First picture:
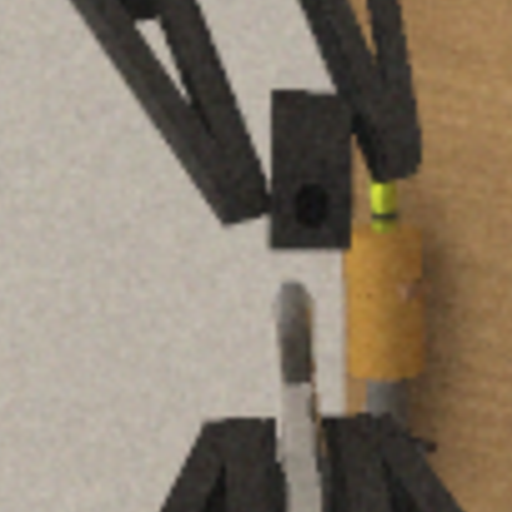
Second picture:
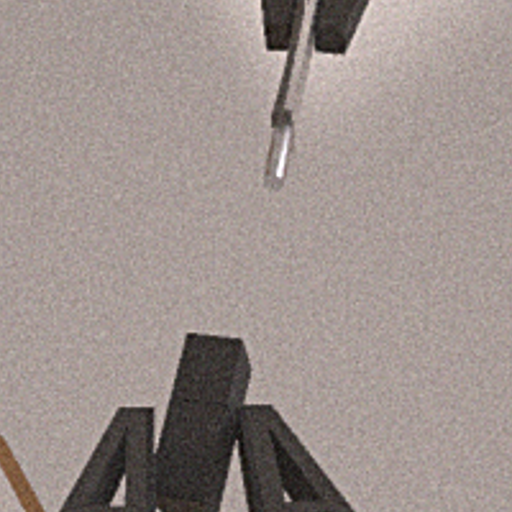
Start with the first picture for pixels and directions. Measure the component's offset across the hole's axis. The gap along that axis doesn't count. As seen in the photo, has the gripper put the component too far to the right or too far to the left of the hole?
It has put it too far to the left.
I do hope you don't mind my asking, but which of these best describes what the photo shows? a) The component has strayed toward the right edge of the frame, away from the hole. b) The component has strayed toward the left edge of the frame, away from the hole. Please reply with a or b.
b
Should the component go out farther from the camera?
Yes
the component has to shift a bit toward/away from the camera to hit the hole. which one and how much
away, 1.4 mm
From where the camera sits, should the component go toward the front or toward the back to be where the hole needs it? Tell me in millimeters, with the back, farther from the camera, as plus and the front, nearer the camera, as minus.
+1.4 mm
